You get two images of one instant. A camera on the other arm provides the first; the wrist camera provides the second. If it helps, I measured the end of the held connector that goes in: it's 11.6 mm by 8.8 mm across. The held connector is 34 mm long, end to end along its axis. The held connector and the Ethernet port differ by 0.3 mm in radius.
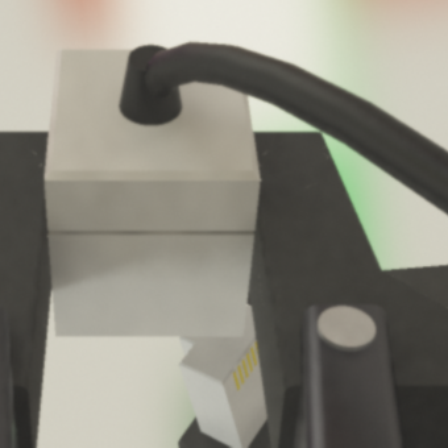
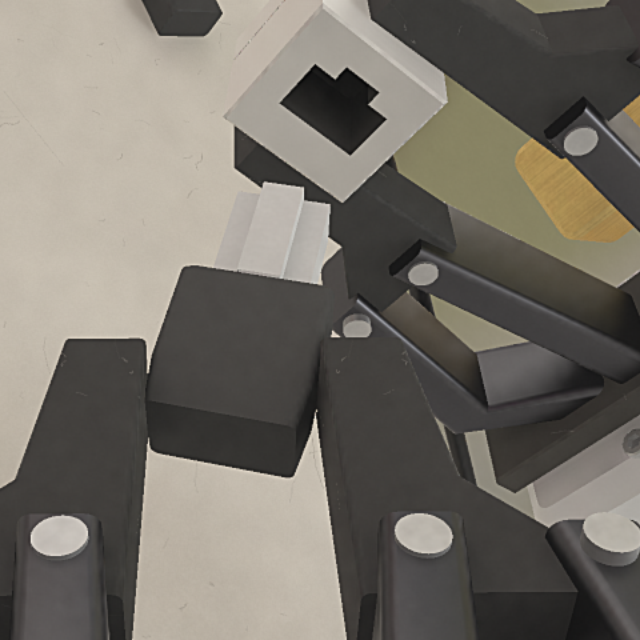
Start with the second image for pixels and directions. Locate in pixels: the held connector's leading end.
(283, 215)
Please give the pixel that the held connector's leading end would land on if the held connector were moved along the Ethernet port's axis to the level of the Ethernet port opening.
(288, 162)
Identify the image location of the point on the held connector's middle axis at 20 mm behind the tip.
(249, 337)
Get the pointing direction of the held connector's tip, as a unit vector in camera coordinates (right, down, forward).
[0.23, -0.77, 0.59]
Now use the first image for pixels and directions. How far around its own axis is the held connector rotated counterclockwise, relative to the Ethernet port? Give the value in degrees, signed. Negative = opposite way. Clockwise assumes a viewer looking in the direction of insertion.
37
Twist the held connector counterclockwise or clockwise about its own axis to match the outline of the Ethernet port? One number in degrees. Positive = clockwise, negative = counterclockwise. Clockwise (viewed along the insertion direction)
37
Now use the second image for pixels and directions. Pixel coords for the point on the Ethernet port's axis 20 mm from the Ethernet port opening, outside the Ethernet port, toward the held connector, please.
(330, 197)
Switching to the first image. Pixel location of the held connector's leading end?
(225, 338)
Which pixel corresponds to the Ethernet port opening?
(147, 267)
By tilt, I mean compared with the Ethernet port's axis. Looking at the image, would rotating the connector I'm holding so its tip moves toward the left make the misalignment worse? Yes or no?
Yes
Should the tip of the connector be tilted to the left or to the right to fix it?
The tip should be tilted to the right.
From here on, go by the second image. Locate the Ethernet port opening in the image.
(333, 111)
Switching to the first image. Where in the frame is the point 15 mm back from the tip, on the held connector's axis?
(246, 408)
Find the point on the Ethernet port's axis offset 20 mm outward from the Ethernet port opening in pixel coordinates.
(146, 373)
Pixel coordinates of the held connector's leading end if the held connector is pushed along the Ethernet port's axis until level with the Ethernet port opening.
(232, 270)
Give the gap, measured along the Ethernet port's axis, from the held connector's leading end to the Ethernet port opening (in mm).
12.3
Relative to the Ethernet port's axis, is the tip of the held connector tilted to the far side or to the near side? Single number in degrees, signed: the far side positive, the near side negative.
-1
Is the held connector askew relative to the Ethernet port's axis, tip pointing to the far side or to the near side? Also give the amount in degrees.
1° to the near side
